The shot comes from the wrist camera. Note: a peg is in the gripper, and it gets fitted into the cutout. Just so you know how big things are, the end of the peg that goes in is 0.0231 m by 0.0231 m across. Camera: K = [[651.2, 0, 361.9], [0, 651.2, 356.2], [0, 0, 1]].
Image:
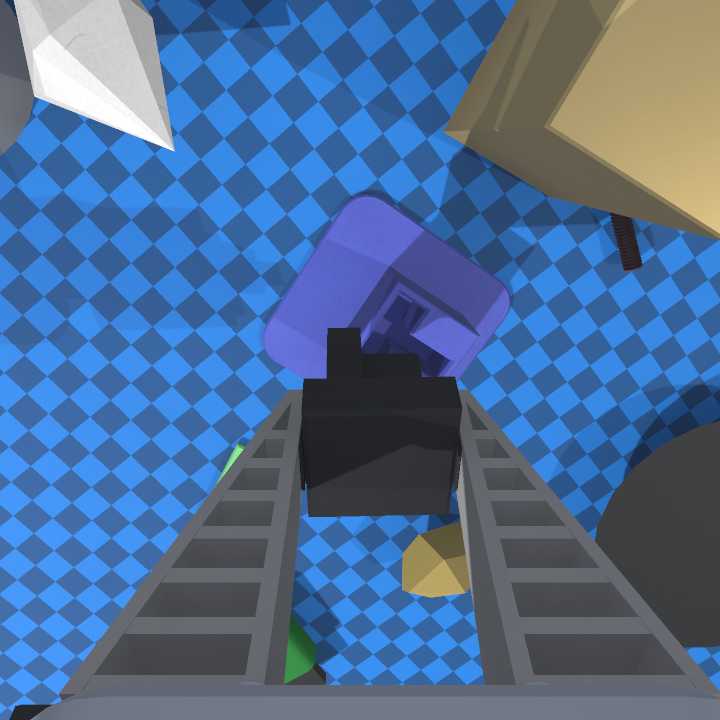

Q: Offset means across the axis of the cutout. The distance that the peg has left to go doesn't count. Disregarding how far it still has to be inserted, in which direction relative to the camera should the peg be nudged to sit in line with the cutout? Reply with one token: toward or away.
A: away

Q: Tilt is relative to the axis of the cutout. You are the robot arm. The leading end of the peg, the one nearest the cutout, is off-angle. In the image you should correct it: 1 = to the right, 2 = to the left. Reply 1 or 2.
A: 2

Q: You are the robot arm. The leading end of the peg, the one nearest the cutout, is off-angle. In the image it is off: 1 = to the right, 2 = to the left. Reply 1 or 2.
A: 1

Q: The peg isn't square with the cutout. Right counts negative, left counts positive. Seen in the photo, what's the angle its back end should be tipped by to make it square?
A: -7°

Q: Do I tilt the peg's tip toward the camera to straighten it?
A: No.

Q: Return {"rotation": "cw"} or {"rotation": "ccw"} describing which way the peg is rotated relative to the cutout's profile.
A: {"rotation": "ccw"}

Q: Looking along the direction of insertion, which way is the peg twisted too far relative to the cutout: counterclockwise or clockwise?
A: counterclockwise

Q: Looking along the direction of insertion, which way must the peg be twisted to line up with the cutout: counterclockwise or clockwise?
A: clockwise

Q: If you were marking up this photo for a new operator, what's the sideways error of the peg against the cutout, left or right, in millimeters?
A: Left, 10.6 mm

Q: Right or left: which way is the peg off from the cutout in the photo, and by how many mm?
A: Left, 10.6 mm

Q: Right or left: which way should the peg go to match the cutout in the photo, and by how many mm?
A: Right, 10.6 mm
